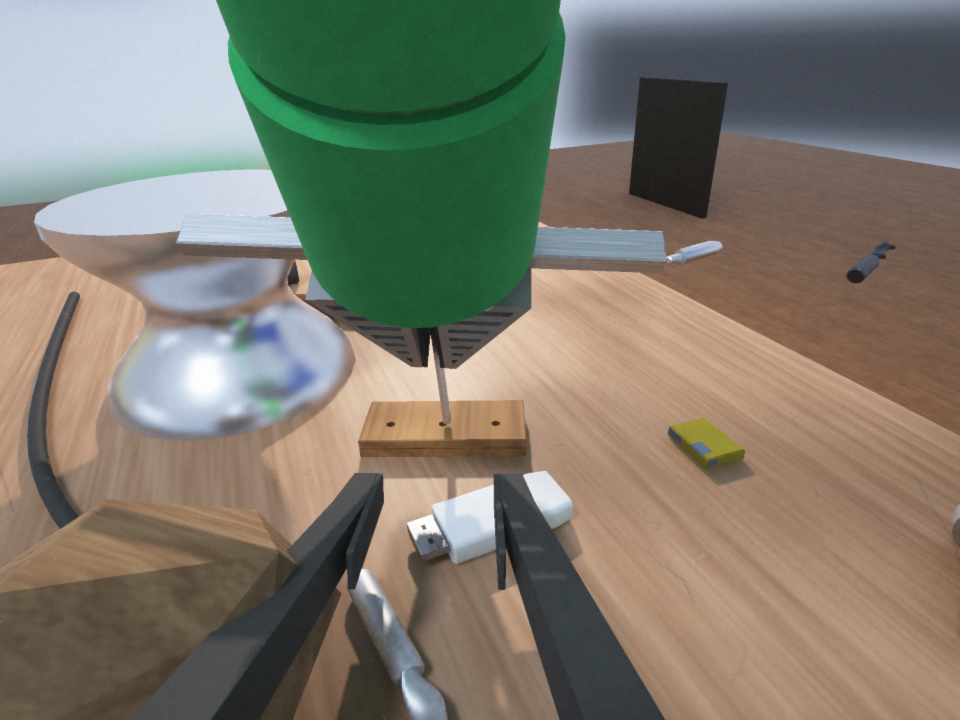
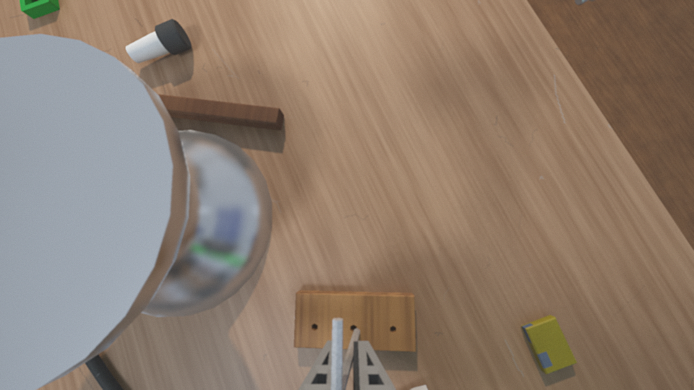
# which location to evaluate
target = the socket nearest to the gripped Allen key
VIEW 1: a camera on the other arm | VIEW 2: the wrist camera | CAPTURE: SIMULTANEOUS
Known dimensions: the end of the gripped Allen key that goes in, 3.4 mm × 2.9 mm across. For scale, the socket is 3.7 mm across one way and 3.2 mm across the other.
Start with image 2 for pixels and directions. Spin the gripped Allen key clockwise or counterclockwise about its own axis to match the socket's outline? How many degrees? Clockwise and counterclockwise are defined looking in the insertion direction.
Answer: Unclear from this view: somewhere between 9.0° clockwise and 25.0° counterclockwise. I'd look again from closer, or from another side.
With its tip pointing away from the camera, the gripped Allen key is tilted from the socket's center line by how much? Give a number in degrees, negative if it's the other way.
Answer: 0.8
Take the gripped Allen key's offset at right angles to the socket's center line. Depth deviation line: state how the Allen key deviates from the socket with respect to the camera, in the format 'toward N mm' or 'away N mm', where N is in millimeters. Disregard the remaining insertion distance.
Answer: away 1 mm
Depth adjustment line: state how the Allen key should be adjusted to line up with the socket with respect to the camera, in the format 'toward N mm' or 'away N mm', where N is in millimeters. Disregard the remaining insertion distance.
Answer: toward 1 mm
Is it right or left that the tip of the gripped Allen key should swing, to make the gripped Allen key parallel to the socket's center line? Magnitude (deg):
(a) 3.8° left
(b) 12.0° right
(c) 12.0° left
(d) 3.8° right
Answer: a
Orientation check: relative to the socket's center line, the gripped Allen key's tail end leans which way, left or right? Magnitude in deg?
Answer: left, 3.8°
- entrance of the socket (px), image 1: (443, 423)
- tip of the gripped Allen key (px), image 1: (447, 422)
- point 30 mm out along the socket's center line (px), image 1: (438, 354)
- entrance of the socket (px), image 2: (353, 328)
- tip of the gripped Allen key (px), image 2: (357, 331)
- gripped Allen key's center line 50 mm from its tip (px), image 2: (342, 380)
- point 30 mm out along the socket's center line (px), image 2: (350, 353)
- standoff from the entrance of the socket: 1 mm
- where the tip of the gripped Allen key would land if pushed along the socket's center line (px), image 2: (357, 330)
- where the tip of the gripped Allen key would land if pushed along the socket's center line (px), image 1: (447, 425)
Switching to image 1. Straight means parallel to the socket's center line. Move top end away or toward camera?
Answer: toward
